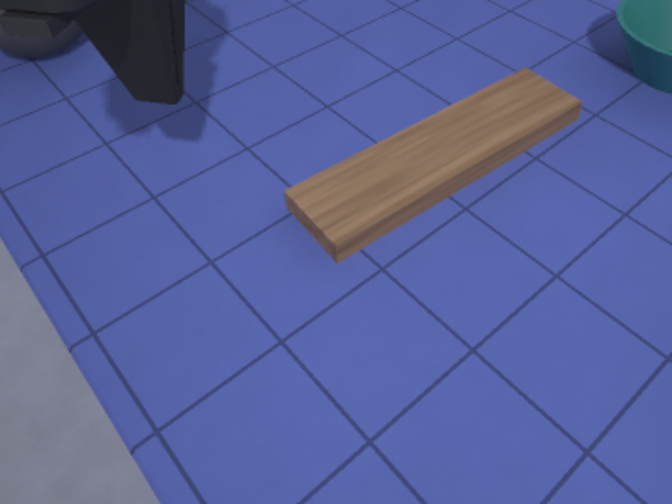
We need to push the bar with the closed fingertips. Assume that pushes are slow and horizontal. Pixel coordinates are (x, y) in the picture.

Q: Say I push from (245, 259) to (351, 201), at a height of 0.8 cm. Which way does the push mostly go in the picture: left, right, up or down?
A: right

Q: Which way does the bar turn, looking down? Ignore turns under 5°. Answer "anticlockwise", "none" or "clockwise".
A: none
